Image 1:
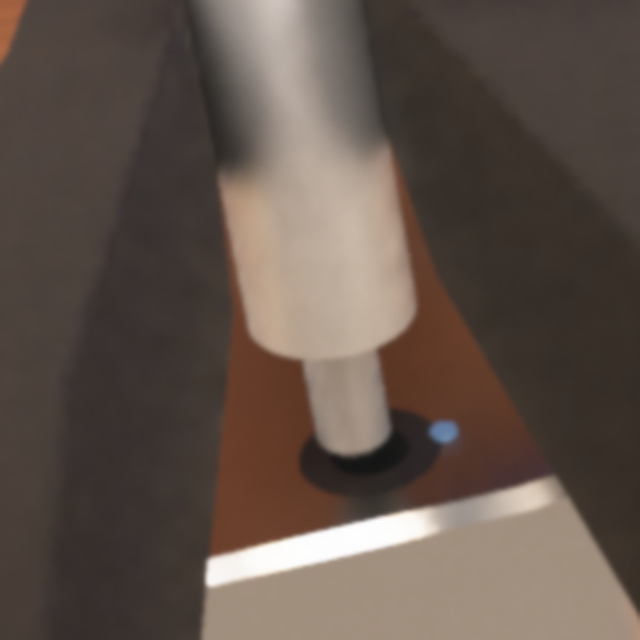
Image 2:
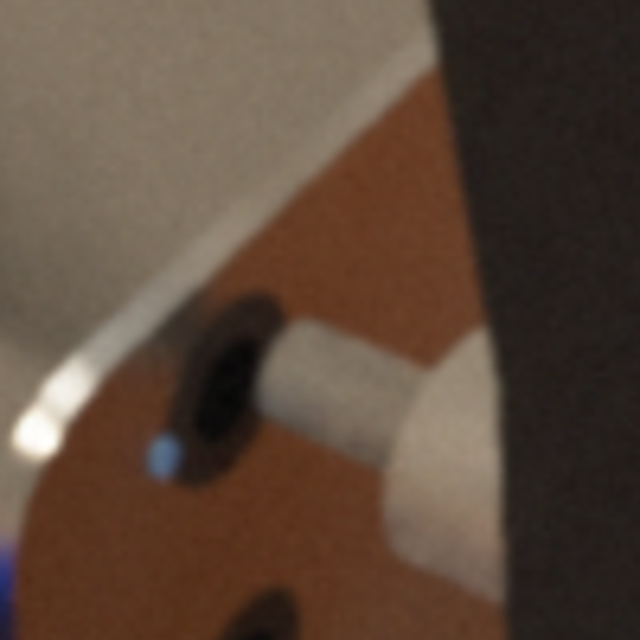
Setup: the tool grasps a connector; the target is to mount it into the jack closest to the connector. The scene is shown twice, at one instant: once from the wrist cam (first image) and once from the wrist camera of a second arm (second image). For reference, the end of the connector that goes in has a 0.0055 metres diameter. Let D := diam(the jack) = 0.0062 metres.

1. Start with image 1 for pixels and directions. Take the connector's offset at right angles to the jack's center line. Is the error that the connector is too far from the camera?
No
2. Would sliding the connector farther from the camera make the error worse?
No
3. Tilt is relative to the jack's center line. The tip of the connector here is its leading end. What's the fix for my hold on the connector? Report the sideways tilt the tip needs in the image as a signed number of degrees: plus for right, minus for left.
2°
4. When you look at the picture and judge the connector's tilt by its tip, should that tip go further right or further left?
The tip should go further right.
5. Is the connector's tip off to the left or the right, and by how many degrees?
The left, 2°
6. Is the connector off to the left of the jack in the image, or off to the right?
It's off to the left.
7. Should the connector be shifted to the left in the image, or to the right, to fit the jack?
It should be shifted to the right.
